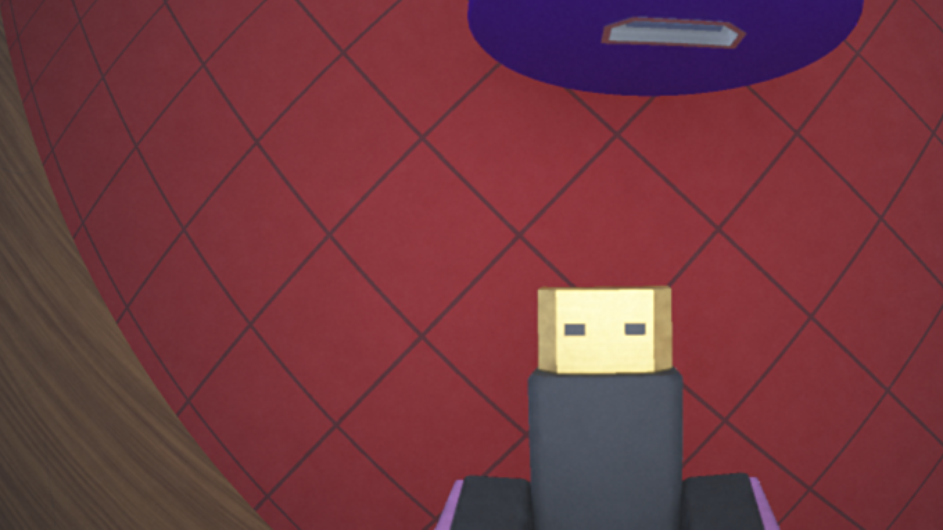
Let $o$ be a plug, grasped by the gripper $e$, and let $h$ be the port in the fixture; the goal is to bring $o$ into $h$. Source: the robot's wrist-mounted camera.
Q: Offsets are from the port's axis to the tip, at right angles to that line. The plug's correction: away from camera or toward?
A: Toward the camera.
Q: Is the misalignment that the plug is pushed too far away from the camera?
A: Yes
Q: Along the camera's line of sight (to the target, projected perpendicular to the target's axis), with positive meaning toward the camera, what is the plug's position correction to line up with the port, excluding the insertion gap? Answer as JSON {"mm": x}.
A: {"mm": 1.2}
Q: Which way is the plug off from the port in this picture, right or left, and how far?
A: Left, 8.5 mm
